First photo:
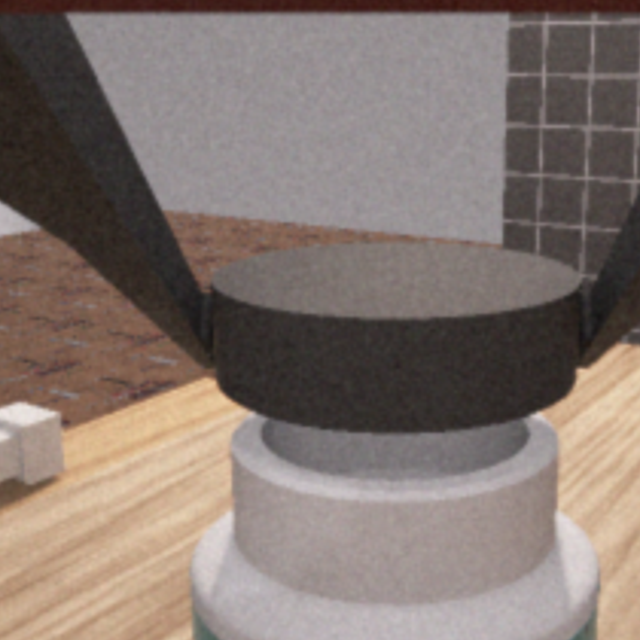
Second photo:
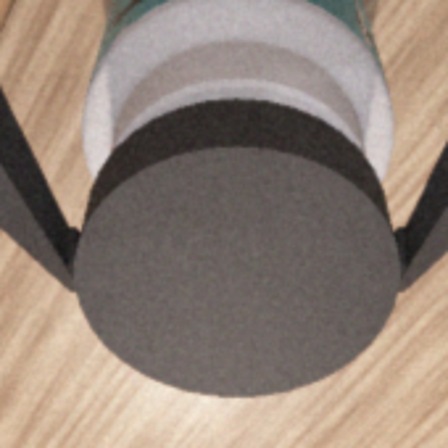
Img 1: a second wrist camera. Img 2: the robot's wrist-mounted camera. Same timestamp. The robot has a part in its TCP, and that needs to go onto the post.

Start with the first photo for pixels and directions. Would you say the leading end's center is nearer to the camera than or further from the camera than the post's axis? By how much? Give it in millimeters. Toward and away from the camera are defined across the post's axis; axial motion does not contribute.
0.2 mm further
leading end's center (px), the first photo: [396, 371]
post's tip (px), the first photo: [395, 427]
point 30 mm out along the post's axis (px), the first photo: [395, 251]
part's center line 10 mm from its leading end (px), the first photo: [396, 313]
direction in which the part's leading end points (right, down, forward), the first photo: [0.00, 0.97, 0.26]
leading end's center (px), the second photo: [237, 232]
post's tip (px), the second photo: [238, 202]
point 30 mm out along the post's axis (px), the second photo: [238, 299]
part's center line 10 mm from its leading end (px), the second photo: [237, 264]
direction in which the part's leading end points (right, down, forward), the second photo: [0.00, -0.63, 0.78]
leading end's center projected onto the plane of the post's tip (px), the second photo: [237, 203]
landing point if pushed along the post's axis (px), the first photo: [396, 427]
